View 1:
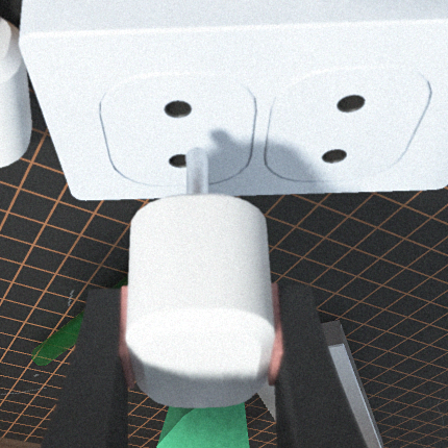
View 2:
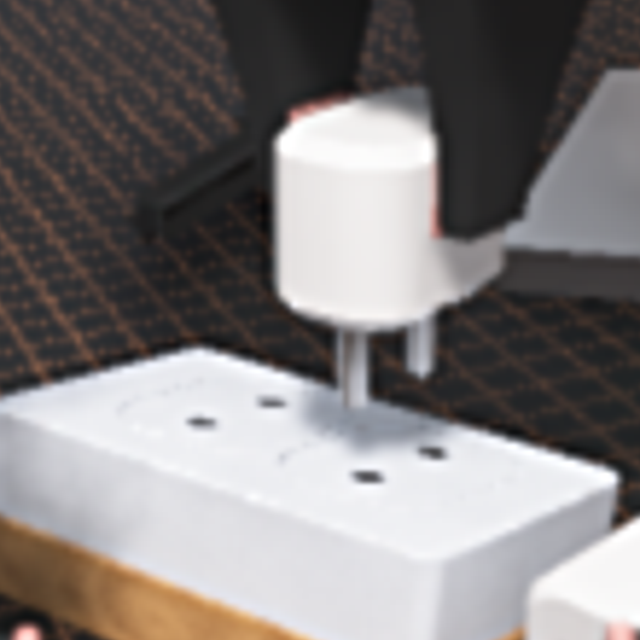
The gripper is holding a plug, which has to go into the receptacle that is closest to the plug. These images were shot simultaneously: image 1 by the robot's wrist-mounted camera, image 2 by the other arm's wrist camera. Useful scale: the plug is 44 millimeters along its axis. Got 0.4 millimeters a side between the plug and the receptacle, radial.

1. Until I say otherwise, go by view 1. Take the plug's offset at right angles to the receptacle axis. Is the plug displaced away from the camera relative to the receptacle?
No

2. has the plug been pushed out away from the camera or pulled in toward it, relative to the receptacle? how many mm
pulled in toward the camera, 0.9 mm

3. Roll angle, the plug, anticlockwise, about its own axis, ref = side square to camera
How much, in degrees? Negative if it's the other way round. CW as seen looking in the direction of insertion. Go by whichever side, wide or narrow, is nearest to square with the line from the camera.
0

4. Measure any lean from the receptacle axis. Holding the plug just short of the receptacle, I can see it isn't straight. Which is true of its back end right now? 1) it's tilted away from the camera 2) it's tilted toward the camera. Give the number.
2

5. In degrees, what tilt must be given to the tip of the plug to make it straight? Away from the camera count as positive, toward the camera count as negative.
-8°
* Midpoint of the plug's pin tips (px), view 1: (197,183)
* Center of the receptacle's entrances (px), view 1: (179,136)
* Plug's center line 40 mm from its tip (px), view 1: (200,353)
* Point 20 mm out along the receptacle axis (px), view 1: (181,216)
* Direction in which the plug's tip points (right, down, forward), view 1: [-0.01, -0.88, 0.48]
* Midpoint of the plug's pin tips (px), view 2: (388,387)
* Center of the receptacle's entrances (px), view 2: (401,464)
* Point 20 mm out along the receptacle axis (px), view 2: (414,348)
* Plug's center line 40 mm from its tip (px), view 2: (396,143)
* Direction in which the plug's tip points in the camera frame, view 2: [0.00, 0.84, 0.54]
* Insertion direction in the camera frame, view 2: [-0.08, 0.89, 0.44]
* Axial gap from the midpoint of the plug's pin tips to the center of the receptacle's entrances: 12.6 mm
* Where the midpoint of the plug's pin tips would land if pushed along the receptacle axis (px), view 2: (380,460)
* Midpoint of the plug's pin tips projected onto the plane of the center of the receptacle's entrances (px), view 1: (196,133)
